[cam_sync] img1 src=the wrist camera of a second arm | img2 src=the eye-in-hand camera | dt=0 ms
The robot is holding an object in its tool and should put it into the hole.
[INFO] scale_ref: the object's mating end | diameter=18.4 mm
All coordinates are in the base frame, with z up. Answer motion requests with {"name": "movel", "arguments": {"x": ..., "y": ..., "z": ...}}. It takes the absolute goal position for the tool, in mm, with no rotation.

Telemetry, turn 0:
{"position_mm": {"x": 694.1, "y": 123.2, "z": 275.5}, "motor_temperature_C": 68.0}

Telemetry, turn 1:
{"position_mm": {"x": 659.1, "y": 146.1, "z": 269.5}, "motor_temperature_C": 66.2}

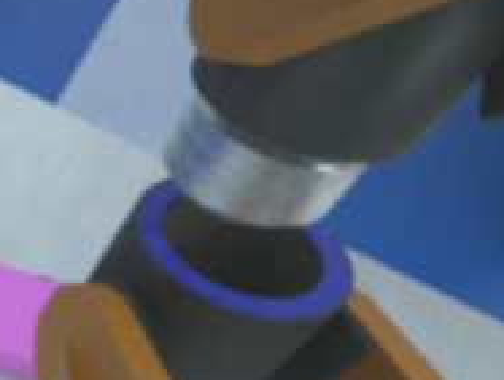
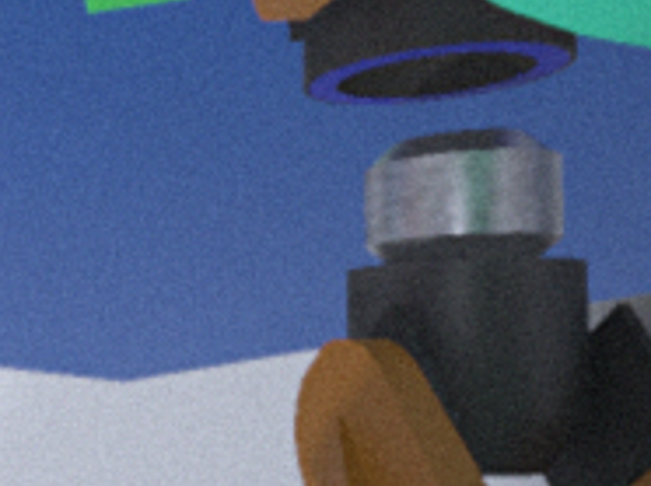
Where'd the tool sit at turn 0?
{"x": 694.1, "y": 123.2, "z": 275.5}

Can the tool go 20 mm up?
{"name": "movel", "arguments": {"x": 659.1, "y": 146.1, "z": 289.5}}
